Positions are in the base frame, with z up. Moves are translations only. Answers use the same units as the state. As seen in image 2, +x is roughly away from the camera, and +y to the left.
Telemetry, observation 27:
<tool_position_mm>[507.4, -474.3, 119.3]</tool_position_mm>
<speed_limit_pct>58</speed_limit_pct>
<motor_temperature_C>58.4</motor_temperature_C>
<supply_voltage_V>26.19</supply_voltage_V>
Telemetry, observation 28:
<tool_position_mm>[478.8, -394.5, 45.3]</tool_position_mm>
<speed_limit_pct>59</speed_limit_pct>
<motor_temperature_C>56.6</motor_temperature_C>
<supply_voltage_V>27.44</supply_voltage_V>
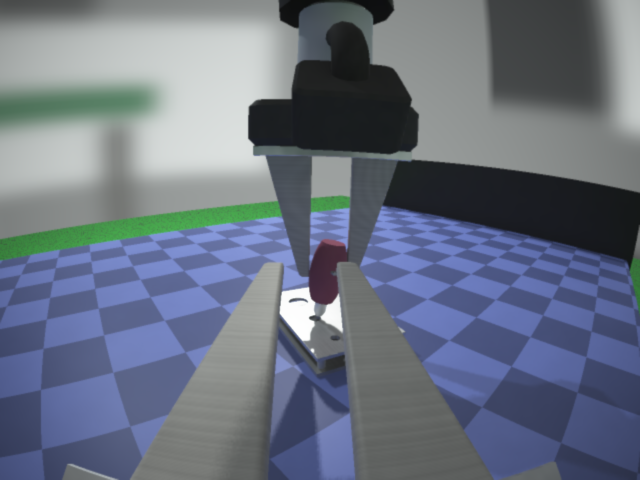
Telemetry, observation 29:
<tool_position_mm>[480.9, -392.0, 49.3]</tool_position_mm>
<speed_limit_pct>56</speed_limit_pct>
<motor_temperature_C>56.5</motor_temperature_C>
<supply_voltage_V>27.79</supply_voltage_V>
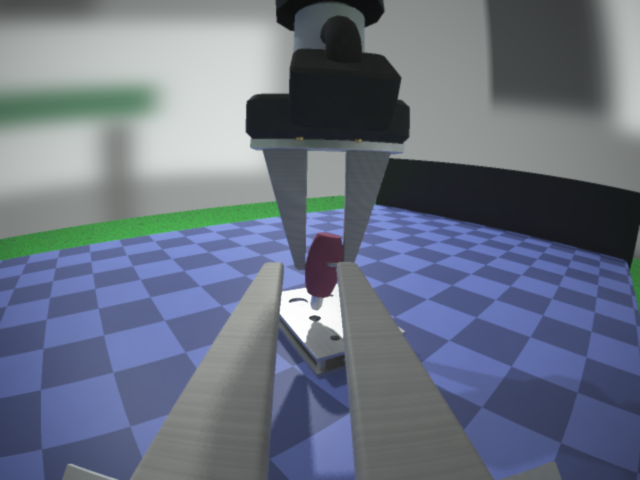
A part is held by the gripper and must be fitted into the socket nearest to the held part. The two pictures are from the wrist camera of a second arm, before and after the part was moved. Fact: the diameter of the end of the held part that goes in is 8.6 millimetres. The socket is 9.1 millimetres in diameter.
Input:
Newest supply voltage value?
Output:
27.79 V
